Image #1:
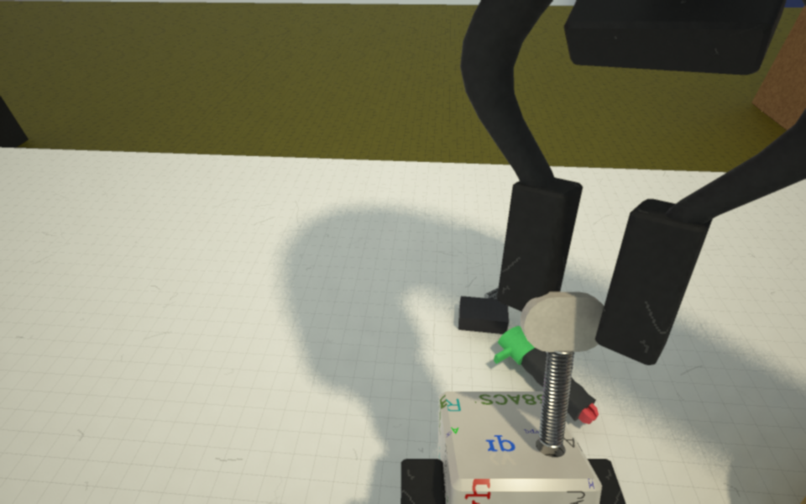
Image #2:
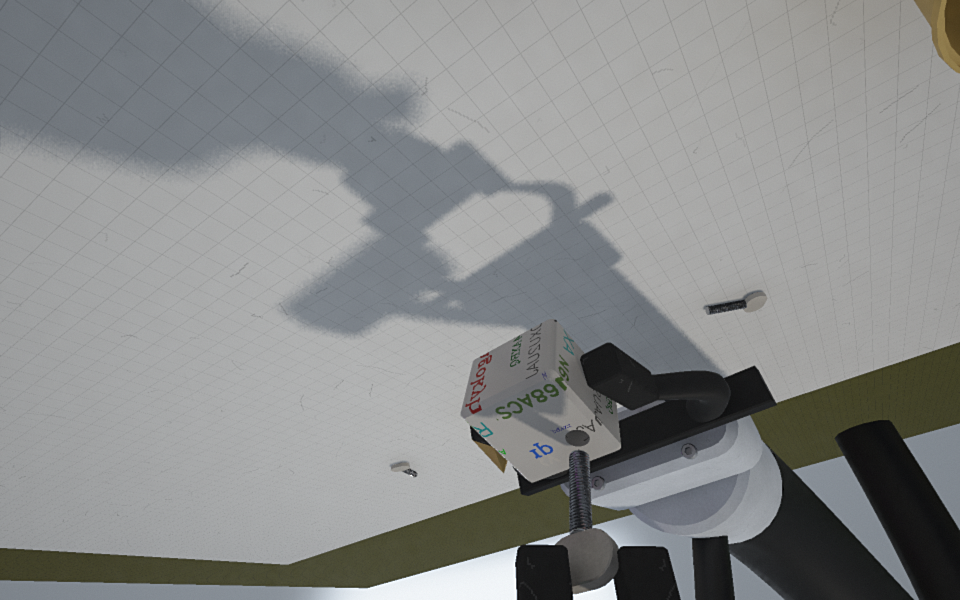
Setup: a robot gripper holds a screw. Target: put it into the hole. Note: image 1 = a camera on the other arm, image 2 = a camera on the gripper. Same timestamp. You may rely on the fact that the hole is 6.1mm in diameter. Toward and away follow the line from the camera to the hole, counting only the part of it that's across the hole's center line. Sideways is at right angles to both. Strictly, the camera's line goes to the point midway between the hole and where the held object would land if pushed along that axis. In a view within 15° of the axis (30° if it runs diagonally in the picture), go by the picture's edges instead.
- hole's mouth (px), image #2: (577, 438)
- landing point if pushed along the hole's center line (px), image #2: (578, 444)
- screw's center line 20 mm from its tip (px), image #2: (581, 531)
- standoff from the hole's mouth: 3.5 mm

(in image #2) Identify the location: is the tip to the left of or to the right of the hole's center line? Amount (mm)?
right, 0.3 mm
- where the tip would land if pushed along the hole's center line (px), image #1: (549, 454)

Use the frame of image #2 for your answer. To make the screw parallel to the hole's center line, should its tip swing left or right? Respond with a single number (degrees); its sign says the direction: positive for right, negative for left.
0

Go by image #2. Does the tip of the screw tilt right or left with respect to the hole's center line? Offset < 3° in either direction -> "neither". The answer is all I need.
neither
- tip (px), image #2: (579, 455)
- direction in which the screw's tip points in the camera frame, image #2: [0.14, -0.55, 0.82]
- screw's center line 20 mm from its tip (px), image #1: (560, 352)
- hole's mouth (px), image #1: (550, 446)
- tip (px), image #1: (550, 440)
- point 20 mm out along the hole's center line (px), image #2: (578, 509)

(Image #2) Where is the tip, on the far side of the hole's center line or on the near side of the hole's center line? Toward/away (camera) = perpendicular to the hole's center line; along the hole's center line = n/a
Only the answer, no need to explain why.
far side

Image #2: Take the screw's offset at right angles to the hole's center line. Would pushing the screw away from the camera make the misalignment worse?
Yes
